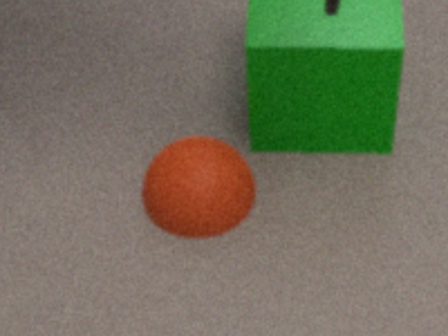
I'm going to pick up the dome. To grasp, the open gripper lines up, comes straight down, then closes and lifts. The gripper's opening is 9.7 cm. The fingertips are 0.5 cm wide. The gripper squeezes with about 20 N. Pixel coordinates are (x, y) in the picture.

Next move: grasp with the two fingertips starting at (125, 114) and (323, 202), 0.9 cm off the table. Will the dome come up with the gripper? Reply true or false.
false
